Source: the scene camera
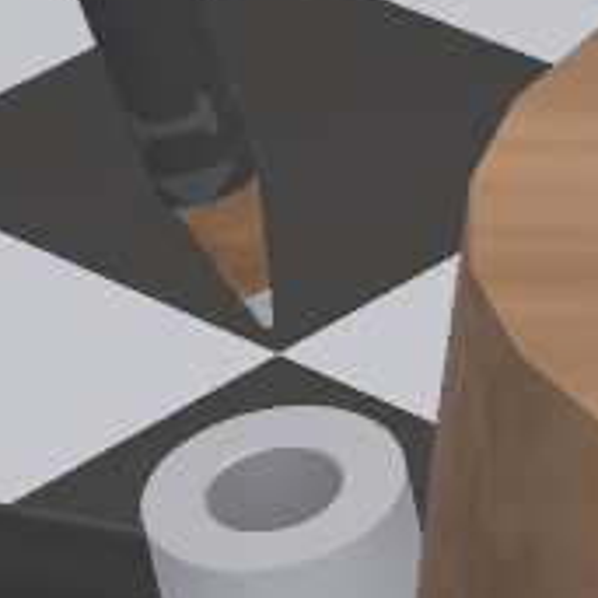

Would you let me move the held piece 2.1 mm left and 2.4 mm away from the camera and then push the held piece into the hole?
No. That move goes the wrong way. Swing the held piece's rear end 8° right and 7° toward the camera, pivoting on its leading end. Shift the held piece 2.1 mm left and 2.4 mm toward the camera. Then guide it straight in.
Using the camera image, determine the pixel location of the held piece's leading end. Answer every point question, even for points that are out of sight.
(268, 324)
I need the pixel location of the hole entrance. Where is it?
(273, 487)
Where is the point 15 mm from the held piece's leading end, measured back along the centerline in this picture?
(192, 133)
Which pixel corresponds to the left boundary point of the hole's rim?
(205, 502)
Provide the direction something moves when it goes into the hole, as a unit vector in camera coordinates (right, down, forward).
[0.12, 0.79, 0.60]
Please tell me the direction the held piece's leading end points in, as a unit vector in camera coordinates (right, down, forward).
[0.27, 0.82, 0.51]
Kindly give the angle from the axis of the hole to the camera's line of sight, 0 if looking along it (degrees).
54
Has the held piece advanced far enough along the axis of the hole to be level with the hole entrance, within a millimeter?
no
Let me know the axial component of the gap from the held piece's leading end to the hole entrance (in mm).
11.4
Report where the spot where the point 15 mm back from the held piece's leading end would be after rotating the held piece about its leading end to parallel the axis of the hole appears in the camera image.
(225, 139)
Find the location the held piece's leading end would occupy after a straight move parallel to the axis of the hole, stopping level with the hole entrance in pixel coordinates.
(299, 459)
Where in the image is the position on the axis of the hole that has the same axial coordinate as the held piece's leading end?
(241, 352)
